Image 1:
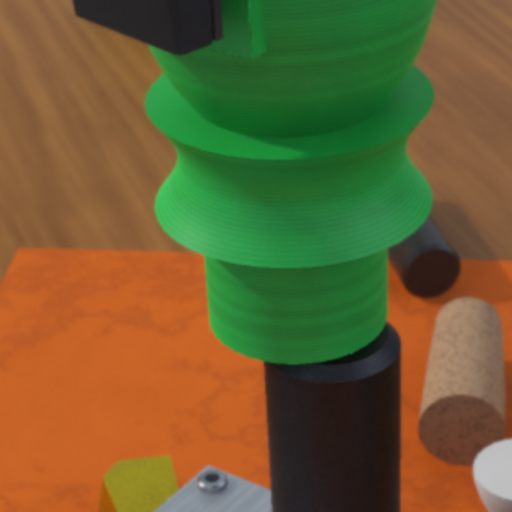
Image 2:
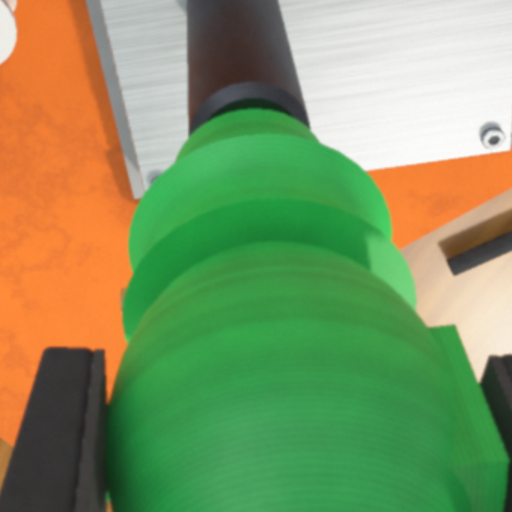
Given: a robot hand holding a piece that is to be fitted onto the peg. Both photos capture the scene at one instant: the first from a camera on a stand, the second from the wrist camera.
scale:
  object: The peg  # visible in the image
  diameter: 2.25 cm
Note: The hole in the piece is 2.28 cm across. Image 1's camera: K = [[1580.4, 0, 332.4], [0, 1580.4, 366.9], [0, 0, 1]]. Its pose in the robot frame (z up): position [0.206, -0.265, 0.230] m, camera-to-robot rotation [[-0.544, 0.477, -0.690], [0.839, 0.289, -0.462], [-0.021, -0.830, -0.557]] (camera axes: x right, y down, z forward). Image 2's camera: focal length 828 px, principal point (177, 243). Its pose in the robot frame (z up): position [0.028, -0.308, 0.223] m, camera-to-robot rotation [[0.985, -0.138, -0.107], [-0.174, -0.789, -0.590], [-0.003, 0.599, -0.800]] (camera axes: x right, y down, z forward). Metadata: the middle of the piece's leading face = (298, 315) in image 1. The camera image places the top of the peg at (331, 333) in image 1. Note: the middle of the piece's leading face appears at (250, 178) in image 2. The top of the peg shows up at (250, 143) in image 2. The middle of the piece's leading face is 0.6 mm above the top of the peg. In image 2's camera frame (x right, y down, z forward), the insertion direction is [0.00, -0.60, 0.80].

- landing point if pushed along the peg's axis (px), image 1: (298, 318)
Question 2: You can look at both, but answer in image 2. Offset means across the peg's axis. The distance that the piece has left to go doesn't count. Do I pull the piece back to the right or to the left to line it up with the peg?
right
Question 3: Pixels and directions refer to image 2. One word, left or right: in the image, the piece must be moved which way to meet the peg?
right
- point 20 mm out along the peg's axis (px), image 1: (328, 224)
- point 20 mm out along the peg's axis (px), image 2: (258, 205)
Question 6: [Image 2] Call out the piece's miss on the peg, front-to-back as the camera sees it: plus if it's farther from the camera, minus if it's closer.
+7.1 mm
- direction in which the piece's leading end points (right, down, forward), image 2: [0.00, -0.60, 0.80]
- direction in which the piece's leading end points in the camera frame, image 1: [0.02, 0.83, 0.56]
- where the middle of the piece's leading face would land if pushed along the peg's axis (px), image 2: (250, 177)
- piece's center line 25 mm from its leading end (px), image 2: (260, 261)
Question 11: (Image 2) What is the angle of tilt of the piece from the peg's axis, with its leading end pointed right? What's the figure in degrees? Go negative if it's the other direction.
0
